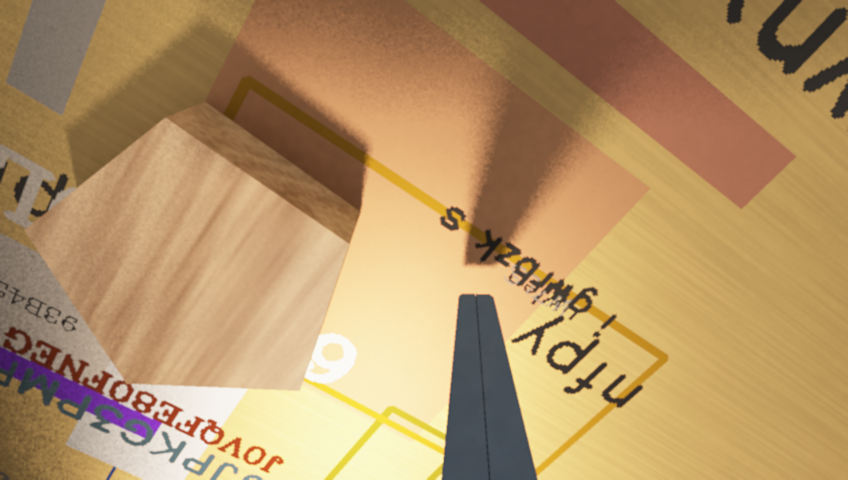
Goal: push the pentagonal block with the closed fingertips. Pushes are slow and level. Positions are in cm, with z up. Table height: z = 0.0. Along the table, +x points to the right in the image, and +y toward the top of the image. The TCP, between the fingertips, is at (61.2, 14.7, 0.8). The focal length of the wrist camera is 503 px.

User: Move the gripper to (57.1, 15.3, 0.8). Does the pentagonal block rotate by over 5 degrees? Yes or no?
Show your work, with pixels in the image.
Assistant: The push goes from (474, 300) to (291, 274).
In the image, it goes mostly left.
The center of mass is at (211, 264).
The push's line passes through the center of mass.
Pushing left, through the center of mass, slides it with almost no turn.
Answer: No

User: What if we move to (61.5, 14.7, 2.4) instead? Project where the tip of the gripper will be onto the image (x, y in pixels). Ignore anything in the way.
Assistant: (493, 343)
